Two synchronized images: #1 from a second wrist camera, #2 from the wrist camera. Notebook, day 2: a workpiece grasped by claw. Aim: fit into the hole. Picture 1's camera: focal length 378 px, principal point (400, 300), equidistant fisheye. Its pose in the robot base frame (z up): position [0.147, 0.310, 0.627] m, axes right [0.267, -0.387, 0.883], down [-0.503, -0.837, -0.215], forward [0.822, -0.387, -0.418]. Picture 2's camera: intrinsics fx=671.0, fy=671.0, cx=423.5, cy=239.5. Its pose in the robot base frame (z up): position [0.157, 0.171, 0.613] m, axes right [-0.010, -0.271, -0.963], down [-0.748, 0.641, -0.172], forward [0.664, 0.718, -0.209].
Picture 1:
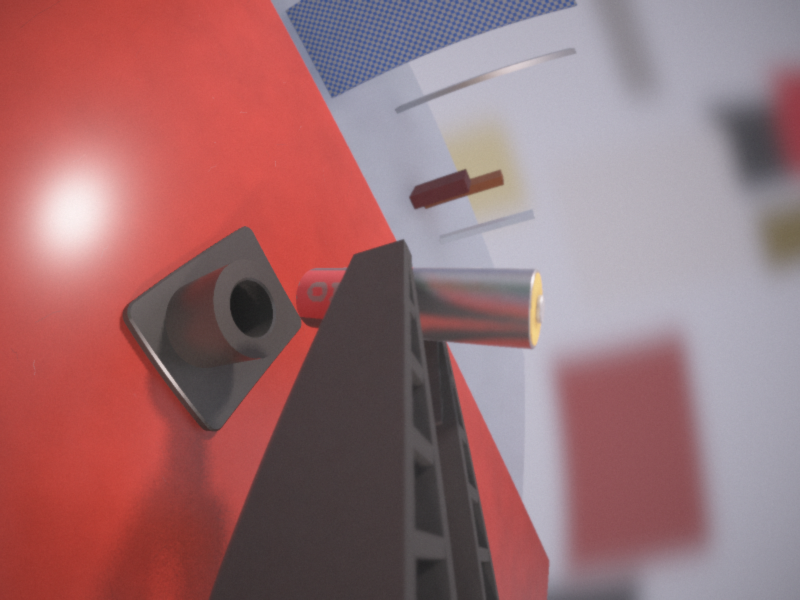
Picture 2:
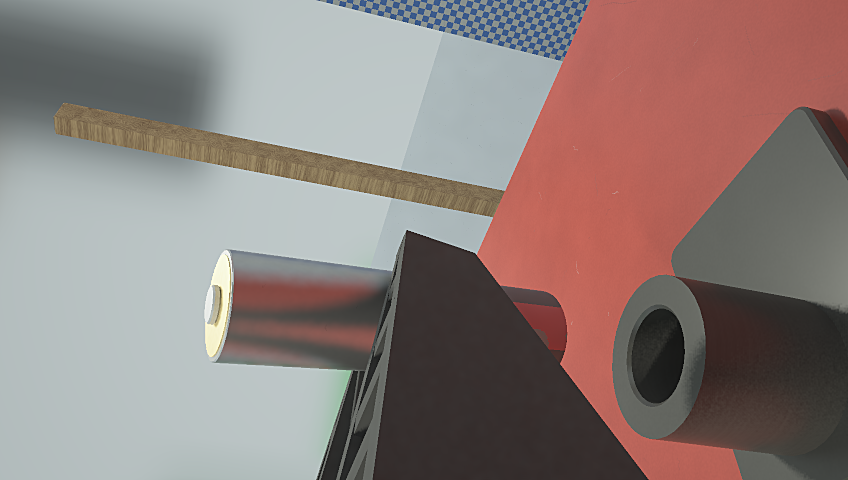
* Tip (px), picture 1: (316, 298)
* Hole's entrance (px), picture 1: (253, 308)
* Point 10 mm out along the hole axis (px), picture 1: (273, 302)
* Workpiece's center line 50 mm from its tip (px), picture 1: (475, 306)
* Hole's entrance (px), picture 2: (653, 354)
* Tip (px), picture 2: (539, 335)
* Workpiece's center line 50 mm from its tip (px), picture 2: (306, 313)
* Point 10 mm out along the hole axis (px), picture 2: (612, 348)
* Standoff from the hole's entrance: 28.1 mm
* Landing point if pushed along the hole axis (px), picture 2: (660, 354)
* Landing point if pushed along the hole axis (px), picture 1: (255, 315)
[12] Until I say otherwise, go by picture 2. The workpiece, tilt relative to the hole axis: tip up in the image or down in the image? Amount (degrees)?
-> Up, 3°
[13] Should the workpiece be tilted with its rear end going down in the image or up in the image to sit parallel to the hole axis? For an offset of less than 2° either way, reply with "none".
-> Up
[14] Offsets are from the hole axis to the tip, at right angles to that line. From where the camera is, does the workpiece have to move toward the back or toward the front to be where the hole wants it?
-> back
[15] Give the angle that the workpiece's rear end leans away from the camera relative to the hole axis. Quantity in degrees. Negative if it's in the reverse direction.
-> -15
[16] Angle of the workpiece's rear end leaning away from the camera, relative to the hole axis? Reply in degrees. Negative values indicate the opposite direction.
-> -15
